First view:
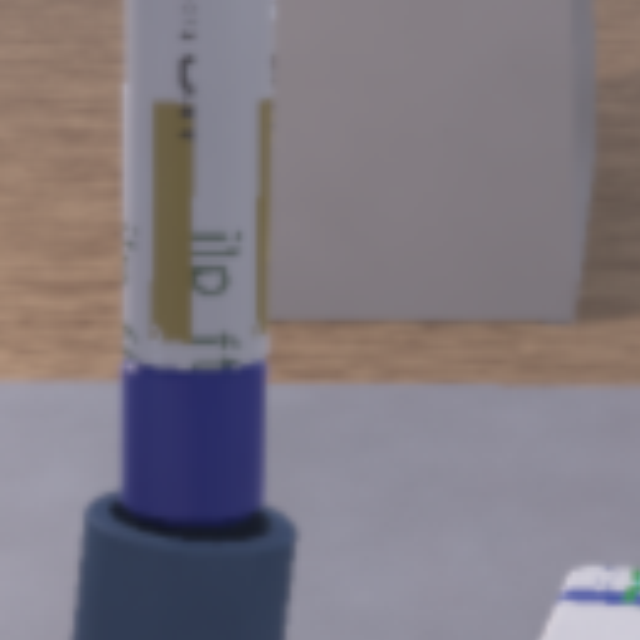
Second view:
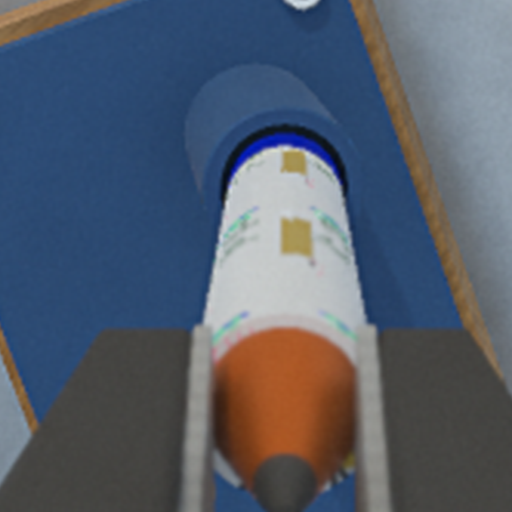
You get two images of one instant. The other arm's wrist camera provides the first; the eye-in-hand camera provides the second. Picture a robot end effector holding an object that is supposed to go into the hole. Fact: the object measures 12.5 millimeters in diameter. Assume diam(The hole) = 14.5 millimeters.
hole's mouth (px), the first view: [191, 516]
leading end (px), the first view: [192, 510]
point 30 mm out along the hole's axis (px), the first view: [228, 179]
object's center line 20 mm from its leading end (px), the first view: [195, 285]
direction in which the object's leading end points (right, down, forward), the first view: [-0.03, 0.98, 0.21]
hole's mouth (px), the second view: [284, 187]
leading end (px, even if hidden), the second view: [284, 188]
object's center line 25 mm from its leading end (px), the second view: [284, 218]
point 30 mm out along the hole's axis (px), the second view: [309, 233]
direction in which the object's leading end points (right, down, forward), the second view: [0.00, -0.15, 0.99]
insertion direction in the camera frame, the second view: [-0.09, -0.18, 0.98]
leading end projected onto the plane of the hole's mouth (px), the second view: [284, 187]
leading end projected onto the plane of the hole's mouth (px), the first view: [191, 516]
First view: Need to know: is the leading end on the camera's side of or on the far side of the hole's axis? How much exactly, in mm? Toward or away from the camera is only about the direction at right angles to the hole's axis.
0.0 mm
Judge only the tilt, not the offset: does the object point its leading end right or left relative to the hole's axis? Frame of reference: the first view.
right
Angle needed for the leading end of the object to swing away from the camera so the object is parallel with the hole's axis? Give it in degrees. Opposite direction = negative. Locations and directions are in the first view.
0.0
